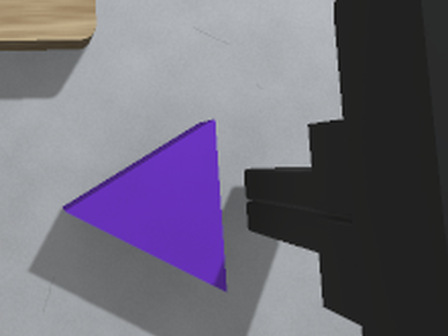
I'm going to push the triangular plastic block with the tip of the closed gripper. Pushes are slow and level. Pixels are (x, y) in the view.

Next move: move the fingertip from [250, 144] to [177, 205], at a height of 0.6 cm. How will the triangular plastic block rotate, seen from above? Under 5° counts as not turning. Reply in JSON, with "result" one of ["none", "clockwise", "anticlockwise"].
{"result": "none"}
